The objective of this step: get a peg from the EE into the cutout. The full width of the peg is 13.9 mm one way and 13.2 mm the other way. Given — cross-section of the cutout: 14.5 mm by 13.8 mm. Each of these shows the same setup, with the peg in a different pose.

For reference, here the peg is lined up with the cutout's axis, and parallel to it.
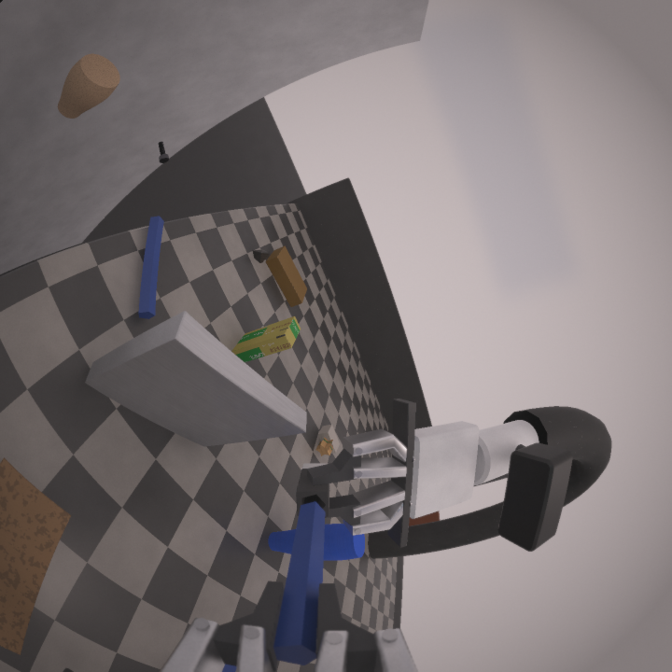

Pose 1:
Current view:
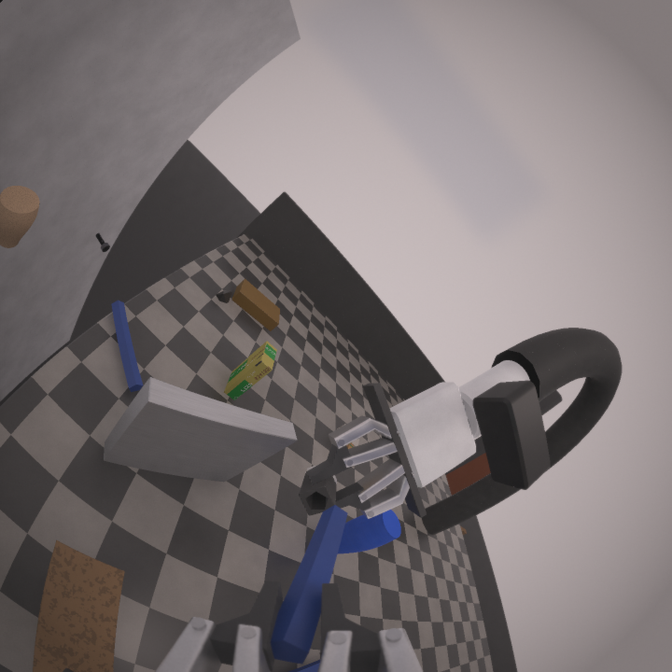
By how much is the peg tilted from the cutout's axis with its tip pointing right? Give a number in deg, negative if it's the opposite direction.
7.3
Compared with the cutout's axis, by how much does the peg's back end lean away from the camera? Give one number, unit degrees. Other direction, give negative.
-0.6
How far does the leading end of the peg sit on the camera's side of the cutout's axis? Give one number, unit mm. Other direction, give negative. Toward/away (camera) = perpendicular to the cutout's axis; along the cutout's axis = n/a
6.2
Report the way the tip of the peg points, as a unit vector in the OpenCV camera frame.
[0.14, 0.05, 0.99]
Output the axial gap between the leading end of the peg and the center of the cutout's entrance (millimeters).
25.7 mm

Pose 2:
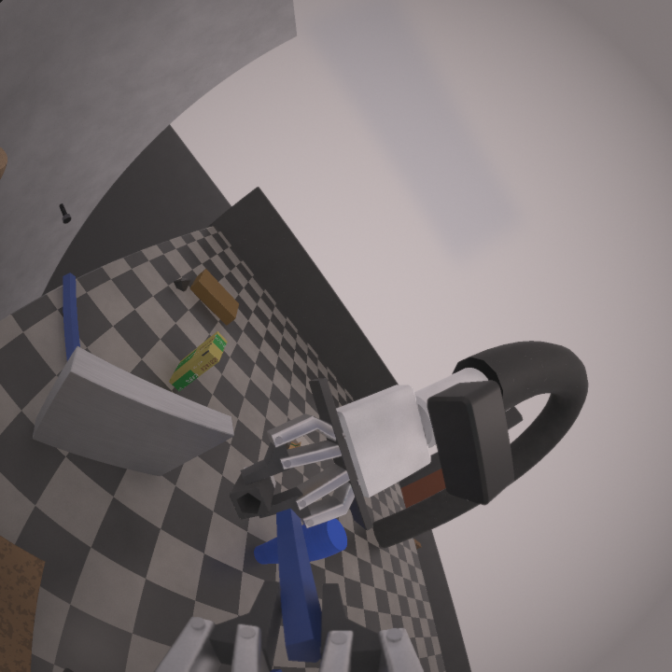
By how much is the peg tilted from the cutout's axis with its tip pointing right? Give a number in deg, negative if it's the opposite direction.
-5.0
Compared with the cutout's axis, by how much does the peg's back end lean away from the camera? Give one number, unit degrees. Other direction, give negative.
-3.6
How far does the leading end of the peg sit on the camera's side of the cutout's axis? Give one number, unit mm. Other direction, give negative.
-0.7
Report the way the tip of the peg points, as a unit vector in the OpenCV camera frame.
[-0.20, 0.08, 0.98]
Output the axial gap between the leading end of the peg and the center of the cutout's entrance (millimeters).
4.6 mm

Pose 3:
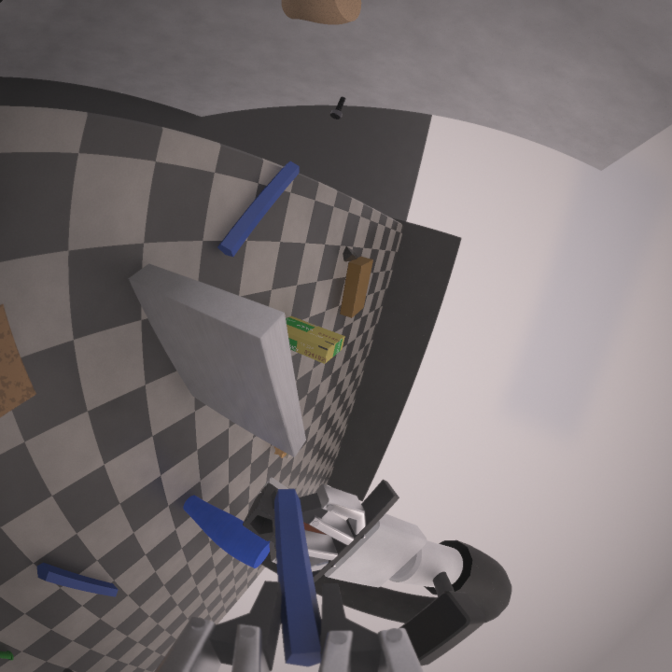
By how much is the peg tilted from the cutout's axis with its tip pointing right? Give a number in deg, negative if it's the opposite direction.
-12.4
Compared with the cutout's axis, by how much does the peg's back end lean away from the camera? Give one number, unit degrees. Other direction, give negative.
4.4
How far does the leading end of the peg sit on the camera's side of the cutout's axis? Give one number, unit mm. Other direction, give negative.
26.9
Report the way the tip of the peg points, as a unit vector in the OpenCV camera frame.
[-0.19, -0.13, 0.97]
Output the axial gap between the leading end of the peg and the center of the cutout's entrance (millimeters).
4.0 mm

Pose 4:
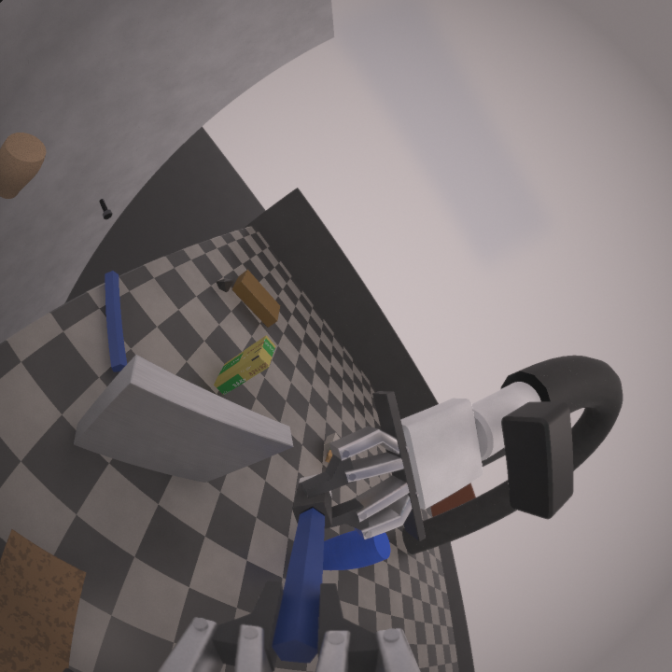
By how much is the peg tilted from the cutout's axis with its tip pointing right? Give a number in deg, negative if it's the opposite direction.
0.2
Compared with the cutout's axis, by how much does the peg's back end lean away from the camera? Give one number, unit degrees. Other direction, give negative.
-2.1
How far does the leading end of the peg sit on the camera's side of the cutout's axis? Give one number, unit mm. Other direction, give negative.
-0.1
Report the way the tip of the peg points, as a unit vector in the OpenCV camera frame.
[-0.02, 0.09, 1.00]
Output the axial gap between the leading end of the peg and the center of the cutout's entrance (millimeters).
1.4 mm

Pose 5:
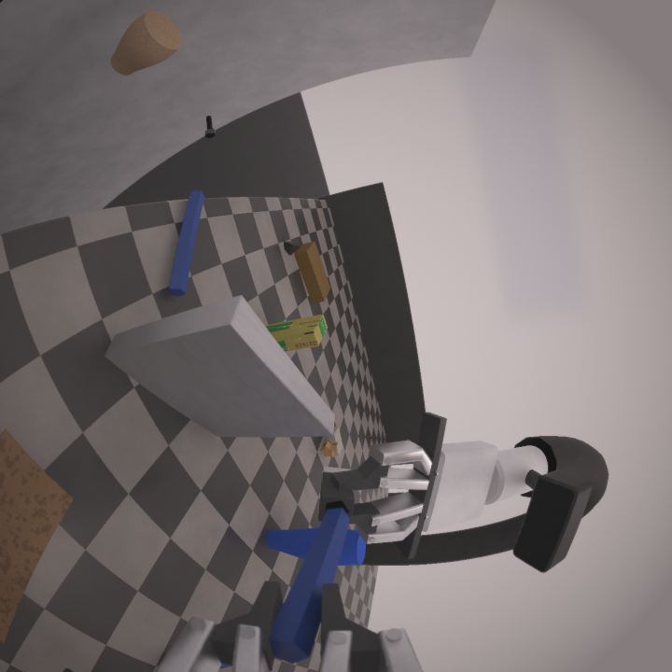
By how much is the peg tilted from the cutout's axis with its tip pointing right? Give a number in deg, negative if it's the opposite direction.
10.2
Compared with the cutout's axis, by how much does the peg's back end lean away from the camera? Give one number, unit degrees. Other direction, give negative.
-2.9
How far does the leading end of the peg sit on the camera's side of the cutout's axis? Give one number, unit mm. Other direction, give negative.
-1.8
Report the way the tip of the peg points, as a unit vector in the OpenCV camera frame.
[0.16, 0.06, 0.99]
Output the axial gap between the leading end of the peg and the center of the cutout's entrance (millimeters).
4.7 mm

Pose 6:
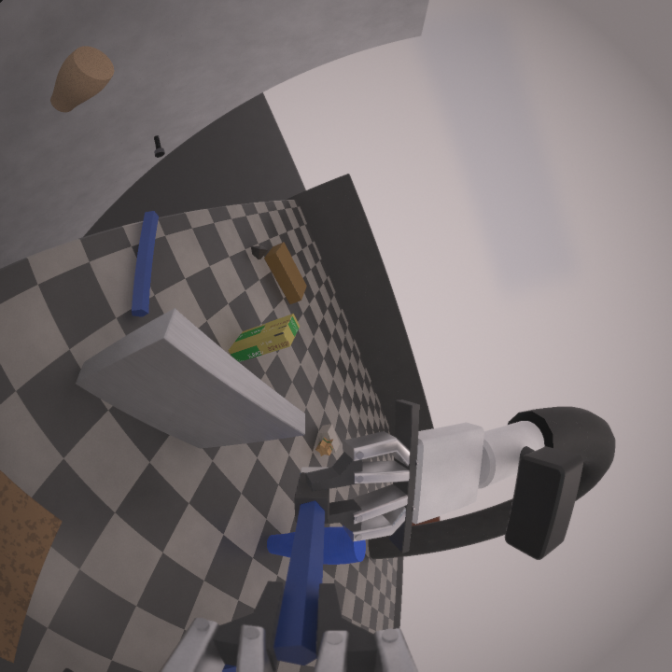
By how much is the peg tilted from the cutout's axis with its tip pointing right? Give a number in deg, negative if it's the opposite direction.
-0.1
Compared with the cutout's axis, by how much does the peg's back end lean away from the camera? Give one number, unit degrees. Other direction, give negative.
-0.1
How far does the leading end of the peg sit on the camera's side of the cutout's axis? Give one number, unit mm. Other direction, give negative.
0.2
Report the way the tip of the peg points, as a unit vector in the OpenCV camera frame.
[-0.02, 0.01, 1.00]
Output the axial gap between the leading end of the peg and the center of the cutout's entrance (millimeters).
0.2 mm
